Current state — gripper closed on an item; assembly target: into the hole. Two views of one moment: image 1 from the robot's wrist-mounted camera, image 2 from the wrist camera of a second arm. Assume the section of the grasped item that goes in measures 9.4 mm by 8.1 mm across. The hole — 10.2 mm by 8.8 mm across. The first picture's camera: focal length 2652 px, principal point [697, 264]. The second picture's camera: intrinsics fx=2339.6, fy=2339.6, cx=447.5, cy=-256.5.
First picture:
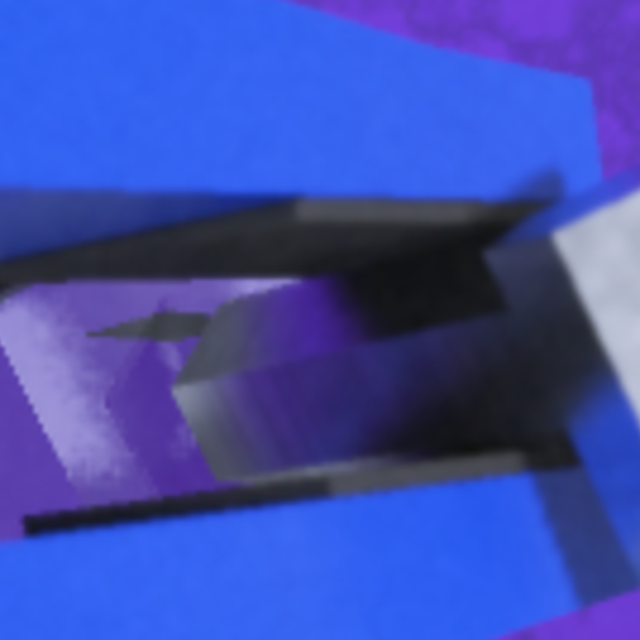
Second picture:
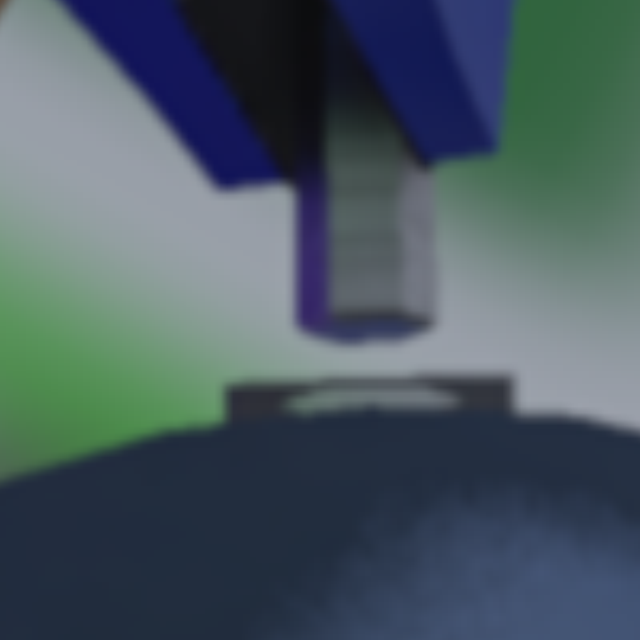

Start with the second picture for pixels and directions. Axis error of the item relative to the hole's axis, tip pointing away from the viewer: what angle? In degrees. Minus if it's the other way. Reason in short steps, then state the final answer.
Tip at [367, 332]
10 mm back along its center line: [364, 182]
If it were straight, that would be at [363, 182]
The difference has a component of 0.1 px toward the viewer
At about 3.97 px/mm, that's 0.1 / 3.97 = 0.0 mm
Its rear end leans asin(0.0 / 10) = 0° that way
Answer: 0
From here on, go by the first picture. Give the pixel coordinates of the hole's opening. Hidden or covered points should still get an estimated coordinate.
[219, 405]
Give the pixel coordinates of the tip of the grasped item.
[260, 395]
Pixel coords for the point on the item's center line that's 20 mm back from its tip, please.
[476, 350]
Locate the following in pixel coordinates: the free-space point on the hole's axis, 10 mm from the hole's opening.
[314, 385]
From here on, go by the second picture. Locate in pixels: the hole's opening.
[370, 401]
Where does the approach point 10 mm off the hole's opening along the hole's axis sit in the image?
[366, 247]
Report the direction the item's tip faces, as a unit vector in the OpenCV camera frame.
[0.04, 0.90, -0.43]
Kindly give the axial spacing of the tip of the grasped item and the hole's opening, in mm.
4.4 mm
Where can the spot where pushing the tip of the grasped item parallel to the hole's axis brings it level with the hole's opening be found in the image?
[369, 402]
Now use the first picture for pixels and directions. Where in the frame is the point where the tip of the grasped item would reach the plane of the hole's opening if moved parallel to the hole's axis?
[219, 404]
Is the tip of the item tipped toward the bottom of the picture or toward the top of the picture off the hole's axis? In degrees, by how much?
0°
